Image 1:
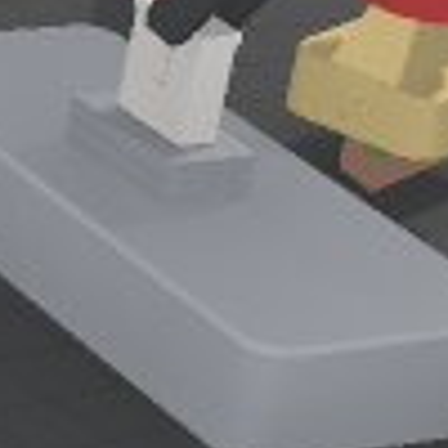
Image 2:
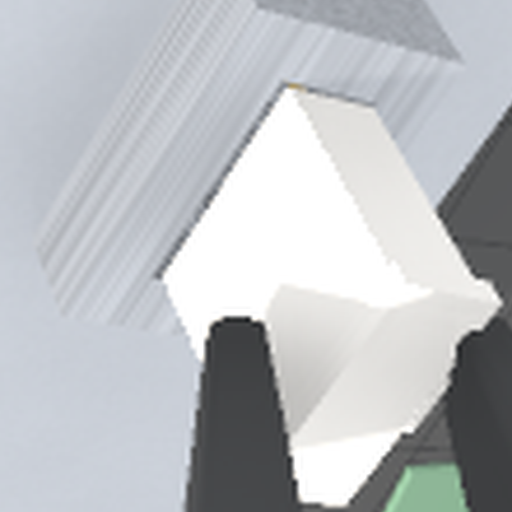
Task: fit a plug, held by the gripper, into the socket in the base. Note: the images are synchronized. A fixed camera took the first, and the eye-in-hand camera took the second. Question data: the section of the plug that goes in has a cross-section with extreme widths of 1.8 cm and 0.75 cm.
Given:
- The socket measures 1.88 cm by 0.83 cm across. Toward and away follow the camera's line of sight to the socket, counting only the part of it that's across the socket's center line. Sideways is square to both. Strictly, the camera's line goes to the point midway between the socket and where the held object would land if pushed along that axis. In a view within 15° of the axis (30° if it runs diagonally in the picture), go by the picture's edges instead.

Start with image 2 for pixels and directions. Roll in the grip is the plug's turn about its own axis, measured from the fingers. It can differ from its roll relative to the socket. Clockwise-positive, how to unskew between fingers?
-28°
